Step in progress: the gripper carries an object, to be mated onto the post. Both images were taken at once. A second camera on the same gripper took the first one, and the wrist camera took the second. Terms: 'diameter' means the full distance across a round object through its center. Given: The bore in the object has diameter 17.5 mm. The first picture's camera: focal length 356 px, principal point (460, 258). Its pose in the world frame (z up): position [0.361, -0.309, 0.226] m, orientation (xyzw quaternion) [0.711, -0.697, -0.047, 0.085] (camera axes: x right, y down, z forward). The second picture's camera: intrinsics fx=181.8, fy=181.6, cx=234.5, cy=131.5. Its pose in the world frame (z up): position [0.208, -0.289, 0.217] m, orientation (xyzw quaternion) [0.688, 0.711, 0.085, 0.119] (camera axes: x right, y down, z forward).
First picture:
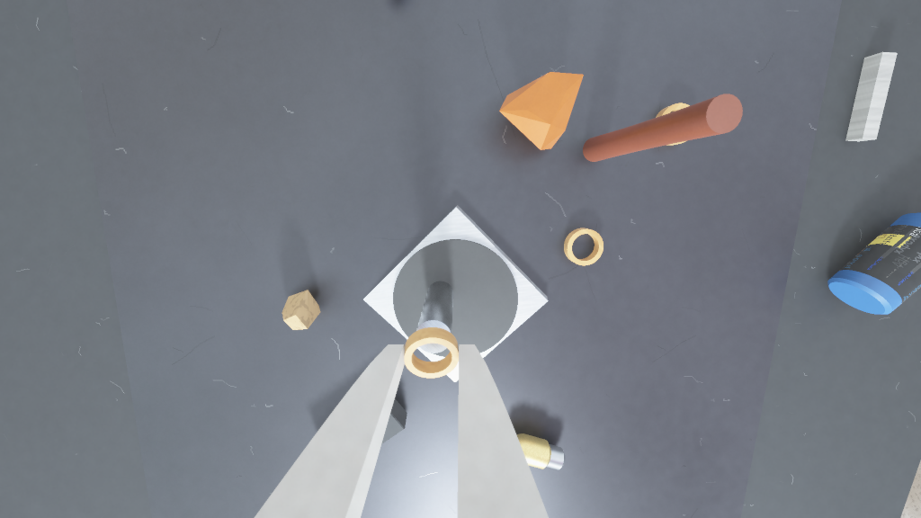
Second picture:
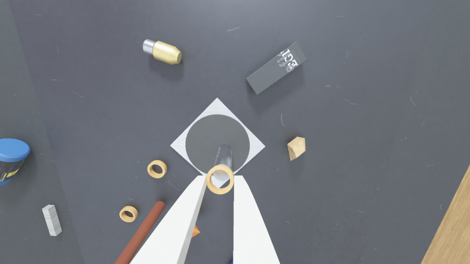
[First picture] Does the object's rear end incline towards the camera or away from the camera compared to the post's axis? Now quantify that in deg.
Away, 15°
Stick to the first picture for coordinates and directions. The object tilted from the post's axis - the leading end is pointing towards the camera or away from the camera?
Towards
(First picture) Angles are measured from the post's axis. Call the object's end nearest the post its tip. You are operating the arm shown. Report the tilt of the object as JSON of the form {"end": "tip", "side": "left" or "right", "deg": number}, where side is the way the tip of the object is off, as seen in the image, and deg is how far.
{"end": "tip", "side": "left", "deg": 7}
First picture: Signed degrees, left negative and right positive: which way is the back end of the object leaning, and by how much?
+7°
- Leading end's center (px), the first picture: (431, 347)
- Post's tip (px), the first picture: (433, 336)
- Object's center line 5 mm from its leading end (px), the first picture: (431, 355)
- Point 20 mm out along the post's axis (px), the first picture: (429, 358)
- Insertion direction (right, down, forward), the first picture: [0.00, -0.24, 0.97]
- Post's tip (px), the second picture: (221, 172)
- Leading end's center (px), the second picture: (221, 178)
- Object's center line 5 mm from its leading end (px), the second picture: (220, 179)
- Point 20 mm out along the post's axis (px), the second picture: (220, 183)
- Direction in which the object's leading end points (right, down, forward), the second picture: [0.08, 0.03, 1.00]
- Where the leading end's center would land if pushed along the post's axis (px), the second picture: (221, 172)
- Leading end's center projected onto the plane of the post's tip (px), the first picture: (433, 336)
